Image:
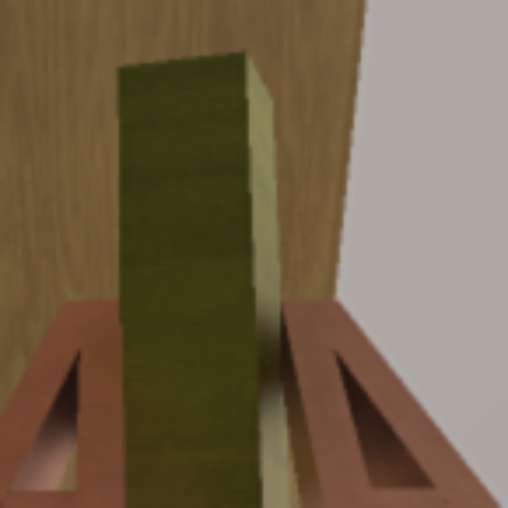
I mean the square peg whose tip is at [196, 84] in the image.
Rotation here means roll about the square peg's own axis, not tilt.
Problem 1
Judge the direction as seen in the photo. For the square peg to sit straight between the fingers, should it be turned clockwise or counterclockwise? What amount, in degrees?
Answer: clockwise, 16°
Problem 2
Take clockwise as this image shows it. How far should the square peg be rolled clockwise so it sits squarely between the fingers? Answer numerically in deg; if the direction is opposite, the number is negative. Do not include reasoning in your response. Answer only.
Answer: +16
